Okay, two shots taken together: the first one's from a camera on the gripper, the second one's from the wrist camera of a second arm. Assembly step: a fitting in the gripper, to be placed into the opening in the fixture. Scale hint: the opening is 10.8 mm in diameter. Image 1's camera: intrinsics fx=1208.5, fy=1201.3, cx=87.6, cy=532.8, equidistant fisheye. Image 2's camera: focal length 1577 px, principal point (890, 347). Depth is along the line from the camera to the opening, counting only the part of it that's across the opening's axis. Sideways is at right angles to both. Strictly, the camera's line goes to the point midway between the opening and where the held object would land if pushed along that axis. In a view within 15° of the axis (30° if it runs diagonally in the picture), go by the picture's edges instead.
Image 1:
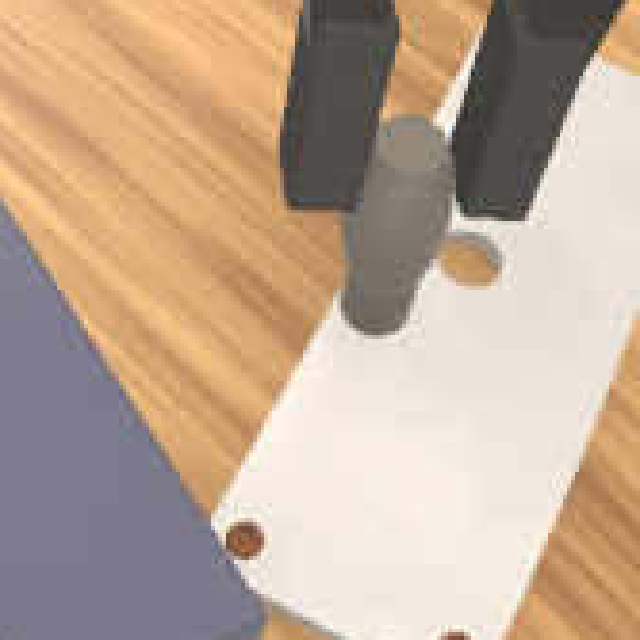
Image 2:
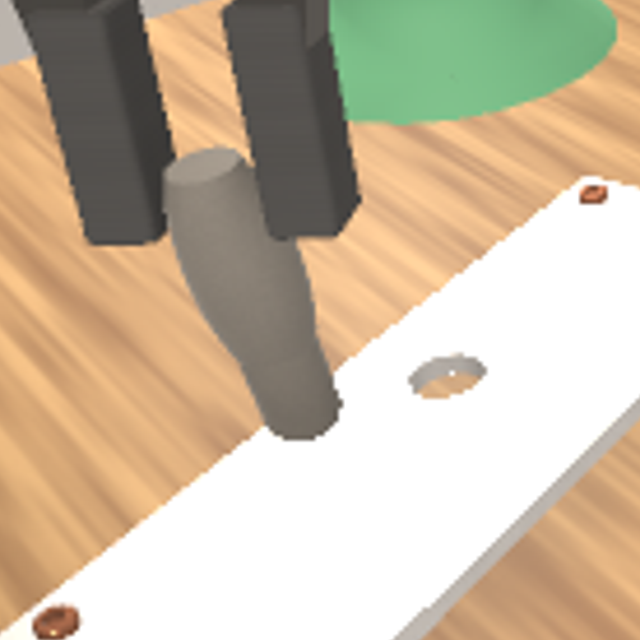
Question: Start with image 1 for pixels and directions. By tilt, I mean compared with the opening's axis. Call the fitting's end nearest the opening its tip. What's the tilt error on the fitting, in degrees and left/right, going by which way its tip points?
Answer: 4° right
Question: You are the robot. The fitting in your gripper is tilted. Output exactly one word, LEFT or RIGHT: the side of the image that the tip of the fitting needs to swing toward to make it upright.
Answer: LEFT
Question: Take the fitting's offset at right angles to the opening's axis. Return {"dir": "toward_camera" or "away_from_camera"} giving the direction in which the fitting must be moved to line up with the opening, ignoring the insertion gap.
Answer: {"dir": "away_from_camera"}
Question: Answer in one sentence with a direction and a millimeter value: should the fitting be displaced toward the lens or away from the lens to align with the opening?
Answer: It should be displaced 17.3 mm away from the lens.
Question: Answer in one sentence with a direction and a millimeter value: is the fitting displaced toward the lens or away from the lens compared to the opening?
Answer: It is displaced 17.3 mm toward the lens.
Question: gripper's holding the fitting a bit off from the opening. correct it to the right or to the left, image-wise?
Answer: to the right
